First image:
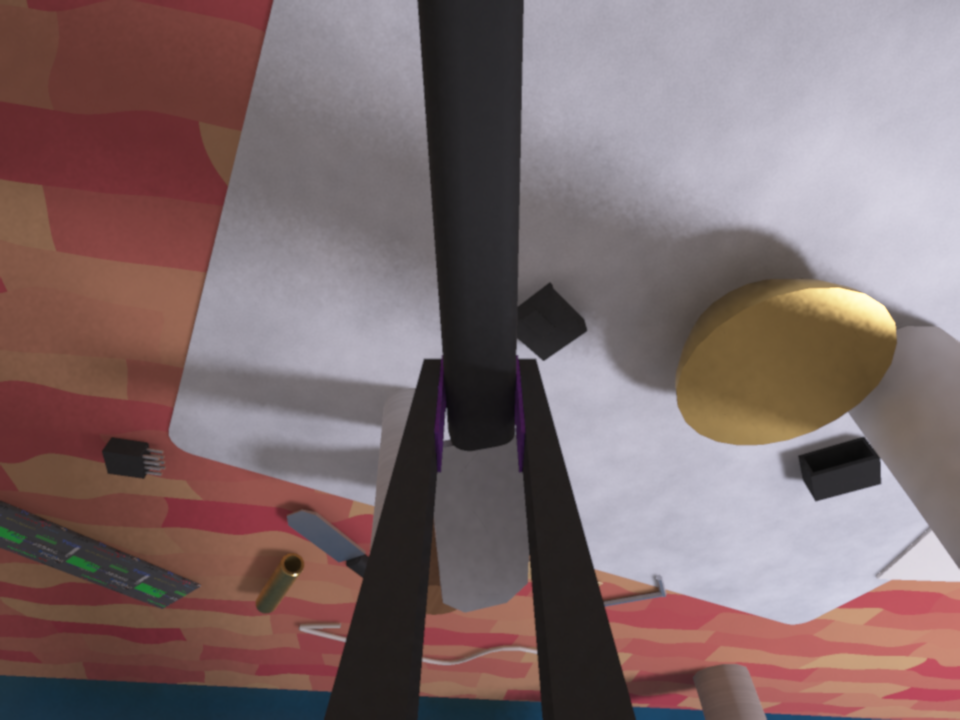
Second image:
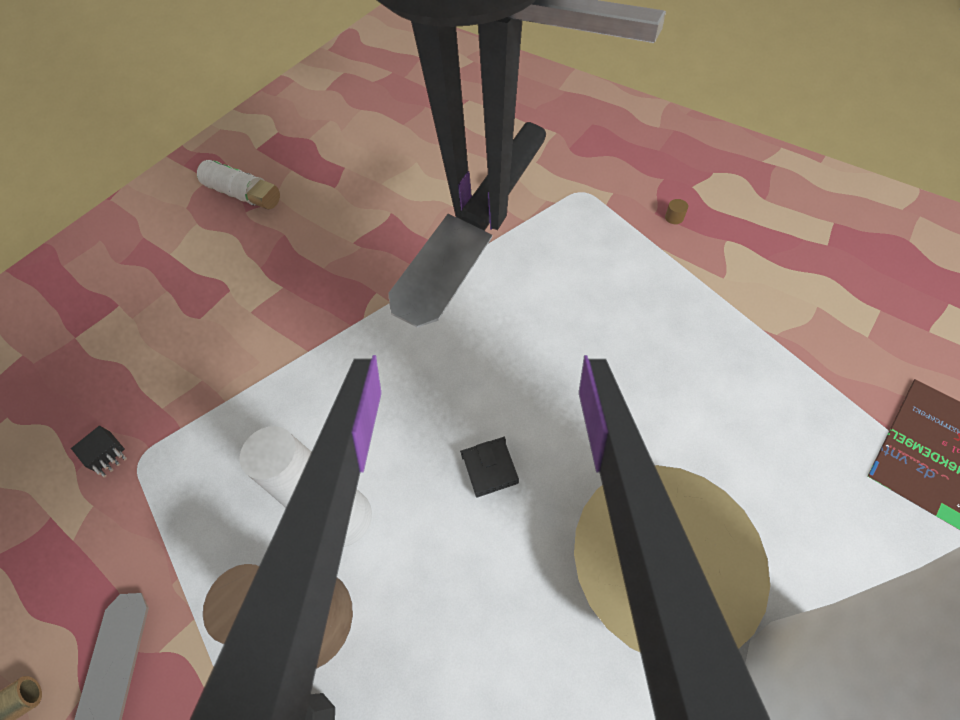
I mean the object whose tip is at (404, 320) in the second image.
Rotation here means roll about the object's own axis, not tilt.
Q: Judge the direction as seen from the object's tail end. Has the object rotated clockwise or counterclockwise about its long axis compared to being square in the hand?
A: counterclockwise

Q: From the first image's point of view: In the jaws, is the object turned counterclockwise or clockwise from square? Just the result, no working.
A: counterclockwise

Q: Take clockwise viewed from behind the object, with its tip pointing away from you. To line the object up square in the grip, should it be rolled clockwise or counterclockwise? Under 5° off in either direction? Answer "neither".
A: clockwise

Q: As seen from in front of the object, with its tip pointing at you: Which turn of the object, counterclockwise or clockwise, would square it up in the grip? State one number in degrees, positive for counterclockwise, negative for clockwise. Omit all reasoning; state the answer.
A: +13.3
